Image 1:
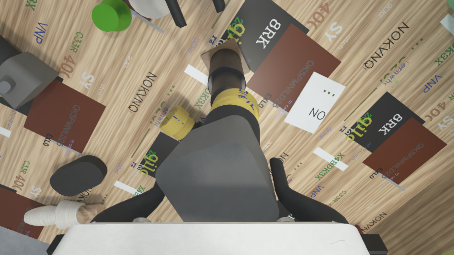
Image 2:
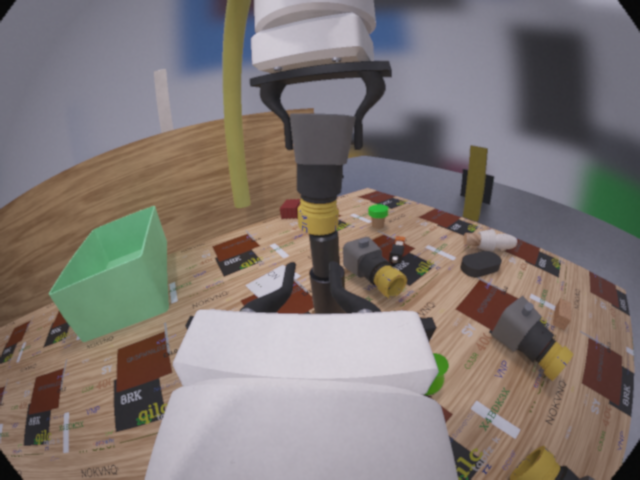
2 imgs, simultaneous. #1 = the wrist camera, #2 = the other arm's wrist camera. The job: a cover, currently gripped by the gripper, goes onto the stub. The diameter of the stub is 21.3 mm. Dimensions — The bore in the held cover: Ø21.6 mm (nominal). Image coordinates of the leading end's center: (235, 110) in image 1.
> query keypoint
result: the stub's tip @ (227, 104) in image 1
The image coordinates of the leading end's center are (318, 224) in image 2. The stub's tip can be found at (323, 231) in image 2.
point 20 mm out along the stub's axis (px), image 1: (228, 118)
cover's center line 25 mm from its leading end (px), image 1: (231, 129)
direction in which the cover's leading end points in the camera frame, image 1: [0.11, -0.46, 0.88]
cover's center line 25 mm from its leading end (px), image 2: (319, 191)
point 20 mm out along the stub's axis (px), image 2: (320, 205)
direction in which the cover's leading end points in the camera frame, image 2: [-0.02, 0.86, 0.51]
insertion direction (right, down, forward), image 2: [0.09, 0.88, 0.46]
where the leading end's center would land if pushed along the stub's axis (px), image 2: (318, 229)
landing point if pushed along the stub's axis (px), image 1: (235, 107)

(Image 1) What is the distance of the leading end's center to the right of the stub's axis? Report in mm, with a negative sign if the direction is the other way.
4.4

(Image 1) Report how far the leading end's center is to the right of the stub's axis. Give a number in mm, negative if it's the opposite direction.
4.4

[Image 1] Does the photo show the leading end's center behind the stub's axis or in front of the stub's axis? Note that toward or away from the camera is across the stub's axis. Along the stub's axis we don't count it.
behind

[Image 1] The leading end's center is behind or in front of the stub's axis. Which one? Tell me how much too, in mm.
2.9 mm behind

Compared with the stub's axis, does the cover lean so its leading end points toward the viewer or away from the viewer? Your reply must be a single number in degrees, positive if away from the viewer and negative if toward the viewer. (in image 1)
1

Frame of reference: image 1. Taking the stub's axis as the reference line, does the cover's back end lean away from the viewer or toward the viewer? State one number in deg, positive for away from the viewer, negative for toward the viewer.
-1

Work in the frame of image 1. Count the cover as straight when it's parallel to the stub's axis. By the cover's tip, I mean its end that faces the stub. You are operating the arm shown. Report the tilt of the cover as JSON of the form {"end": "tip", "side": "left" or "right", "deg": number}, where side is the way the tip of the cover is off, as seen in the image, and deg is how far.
{"end": "tip", "side": "right", "deg": 7}

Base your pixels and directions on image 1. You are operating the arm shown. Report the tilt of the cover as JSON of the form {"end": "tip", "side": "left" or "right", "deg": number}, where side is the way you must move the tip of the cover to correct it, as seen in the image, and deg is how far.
{"end": "tip", "side": "left", "deg": 7}

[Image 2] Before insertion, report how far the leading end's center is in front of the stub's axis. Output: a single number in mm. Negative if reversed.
-4.1

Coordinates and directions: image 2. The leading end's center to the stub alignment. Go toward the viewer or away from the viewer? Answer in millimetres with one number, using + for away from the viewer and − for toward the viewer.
-4.1
